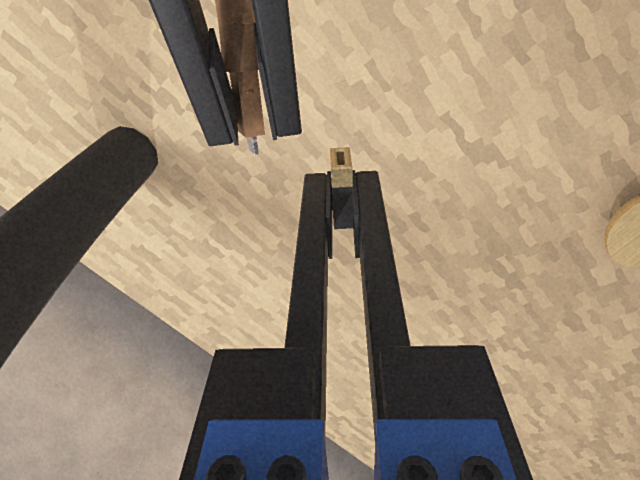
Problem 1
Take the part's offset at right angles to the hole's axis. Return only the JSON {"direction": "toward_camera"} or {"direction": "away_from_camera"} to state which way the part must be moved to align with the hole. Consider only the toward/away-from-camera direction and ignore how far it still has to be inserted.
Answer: {"direction": "toward_camera"}
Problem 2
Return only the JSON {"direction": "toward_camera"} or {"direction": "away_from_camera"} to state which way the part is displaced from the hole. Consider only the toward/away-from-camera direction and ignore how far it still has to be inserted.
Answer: {"direction": "away_from_camera"}
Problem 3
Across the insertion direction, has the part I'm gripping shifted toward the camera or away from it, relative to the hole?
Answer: It has shifted away from the camera.
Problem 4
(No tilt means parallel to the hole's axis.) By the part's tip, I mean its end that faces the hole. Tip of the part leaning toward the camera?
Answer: Yes
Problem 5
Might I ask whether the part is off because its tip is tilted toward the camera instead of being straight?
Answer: Yes
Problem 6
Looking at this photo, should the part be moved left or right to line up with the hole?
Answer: It should be moved right.
